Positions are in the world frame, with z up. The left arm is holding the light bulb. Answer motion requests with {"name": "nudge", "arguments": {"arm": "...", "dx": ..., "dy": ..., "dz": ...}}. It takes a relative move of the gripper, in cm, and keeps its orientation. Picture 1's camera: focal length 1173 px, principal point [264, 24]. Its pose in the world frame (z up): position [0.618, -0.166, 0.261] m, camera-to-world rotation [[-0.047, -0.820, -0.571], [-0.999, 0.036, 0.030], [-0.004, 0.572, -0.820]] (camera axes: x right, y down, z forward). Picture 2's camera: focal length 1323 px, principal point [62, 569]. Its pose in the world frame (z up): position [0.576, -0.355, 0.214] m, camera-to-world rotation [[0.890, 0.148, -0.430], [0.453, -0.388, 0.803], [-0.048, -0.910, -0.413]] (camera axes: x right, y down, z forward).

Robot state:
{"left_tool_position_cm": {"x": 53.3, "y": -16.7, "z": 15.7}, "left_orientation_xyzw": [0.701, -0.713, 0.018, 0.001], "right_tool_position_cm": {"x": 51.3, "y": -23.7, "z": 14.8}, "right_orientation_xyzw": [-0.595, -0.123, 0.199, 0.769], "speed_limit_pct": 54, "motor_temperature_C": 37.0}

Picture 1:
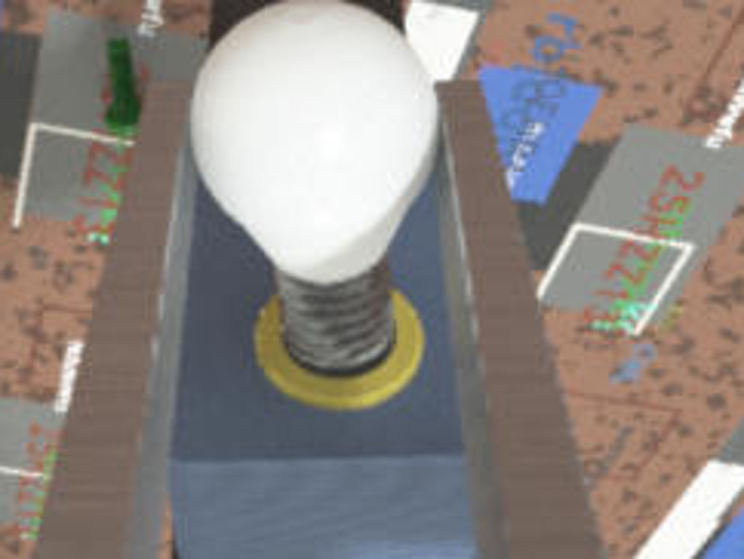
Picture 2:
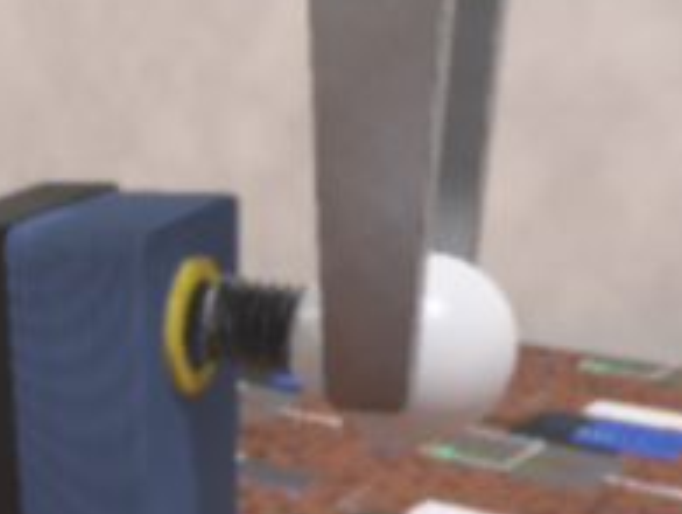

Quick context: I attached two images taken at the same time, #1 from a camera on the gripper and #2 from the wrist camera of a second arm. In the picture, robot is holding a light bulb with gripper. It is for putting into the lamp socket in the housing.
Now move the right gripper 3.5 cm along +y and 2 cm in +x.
{"name": "nudge", "arguments": {"arm": "right", "dx": 2.0, "dy": 3.5, "dz": 0.0}}
